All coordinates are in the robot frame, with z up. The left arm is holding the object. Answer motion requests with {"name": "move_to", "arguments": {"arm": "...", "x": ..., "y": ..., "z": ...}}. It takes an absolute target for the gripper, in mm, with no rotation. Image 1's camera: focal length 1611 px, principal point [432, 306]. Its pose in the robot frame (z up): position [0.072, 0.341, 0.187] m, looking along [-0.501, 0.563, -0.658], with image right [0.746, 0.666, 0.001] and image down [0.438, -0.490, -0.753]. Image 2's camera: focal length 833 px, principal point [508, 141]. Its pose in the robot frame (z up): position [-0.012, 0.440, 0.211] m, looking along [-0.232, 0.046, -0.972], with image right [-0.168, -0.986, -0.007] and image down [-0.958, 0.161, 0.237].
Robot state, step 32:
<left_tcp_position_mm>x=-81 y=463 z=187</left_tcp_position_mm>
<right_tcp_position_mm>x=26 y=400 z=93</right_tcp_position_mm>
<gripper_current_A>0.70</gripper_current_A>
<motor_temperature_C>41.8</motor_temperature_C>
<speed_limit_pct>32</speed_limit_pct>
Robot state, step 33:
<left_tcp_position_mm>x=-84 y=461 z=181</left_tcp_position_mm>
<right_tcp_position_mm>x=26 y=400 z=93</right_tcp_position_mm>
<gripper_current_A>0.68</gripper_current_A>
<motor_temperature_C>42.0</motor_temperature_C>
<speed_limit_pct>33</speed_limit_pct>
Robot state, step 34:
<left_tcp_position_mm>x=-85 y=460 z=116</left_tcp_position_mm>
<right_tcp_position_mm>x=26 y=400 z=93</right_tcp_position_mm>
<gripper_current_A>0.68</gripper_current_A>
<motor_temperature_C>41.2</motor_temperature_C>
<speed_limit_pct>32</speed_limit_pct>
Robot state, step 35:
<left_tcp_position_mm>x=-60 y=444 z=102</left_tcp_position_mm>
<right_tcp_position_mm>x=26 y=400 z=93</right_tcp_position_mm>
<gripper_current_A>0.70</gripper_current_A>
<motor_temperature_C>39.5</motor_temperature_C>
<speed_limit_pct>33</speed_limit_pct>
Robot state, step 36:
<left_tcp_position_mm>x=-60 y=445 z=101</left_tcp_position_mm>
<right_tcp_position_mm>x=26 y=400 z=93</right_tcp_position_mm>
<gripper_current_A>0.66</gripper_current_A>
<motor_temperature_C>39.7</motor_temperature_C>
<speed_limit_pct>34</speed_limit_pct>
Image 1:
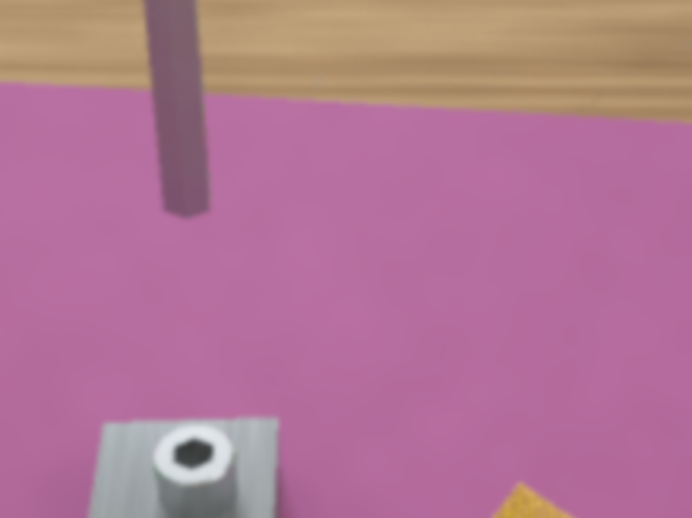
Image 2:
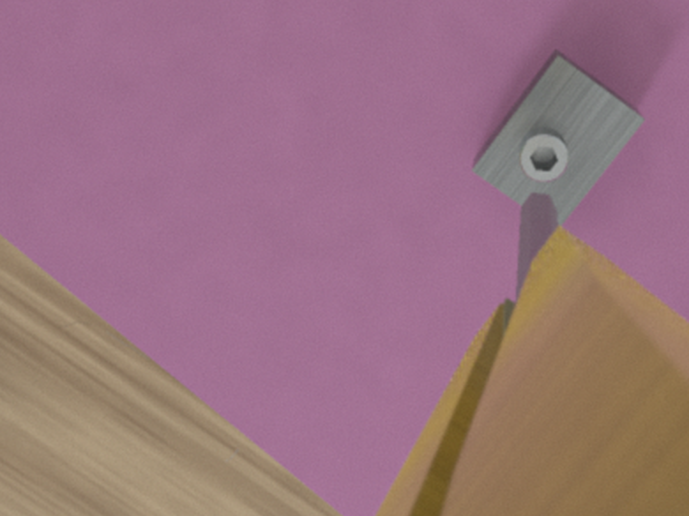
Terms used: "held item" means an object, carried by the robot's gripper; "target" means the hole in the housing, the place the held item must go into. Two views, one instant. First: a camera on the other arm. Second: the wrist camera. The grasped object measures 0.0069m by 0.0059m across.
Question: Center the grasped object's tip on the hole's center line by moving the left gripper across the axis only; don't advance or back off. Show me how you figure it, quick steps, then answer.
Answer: Now at x=-60 y=445 z=101
Move by x=-3 y=-2 z=0
x: -60 - 3 = -63
y: 445 - 2 = 443
z: 101 + 0 = 101
So: {"name": "move_to", "arguments": {"arm": "left", "x": -63, "y": 443, "z": 101}}
